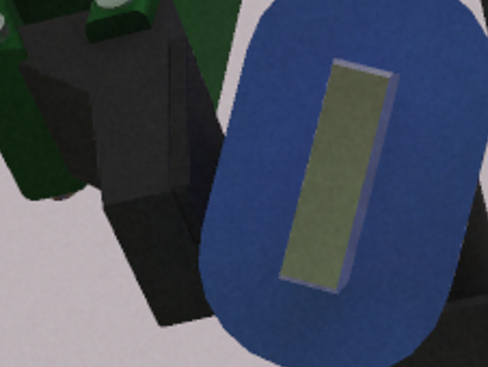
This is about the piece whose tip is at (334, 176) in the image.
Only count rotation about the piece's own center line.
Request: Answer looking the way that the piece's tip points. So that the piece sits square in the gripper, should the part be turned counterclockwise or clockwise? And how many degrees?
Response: Clockwise, 27 deg
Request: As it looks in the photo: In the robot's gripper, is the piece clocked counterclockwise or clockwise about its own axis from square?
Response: Clockwise
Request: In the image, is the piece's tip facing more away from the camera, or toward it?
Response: Toward
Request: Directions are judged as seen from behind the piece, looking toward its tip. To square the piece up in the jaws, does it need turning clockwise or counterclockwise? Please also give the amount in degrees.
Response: Clockwise, 27 deg
